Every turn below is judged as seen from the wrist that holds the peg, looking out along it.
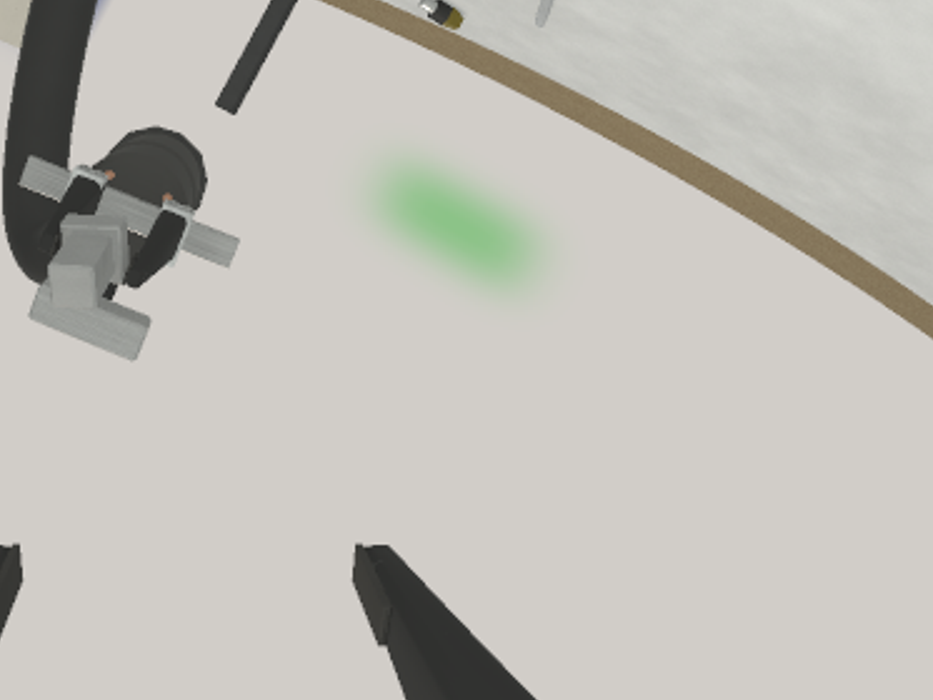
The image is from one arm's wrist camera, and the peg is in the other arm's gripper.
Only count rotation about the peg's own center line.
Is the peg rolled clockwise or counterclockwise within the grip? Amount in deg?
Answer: Clockwise, 22°
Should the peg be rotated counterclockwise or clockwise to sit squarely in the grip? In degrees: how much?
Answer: Counterclockwise, 22°
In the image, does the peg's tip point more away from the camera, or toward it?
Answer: Toward
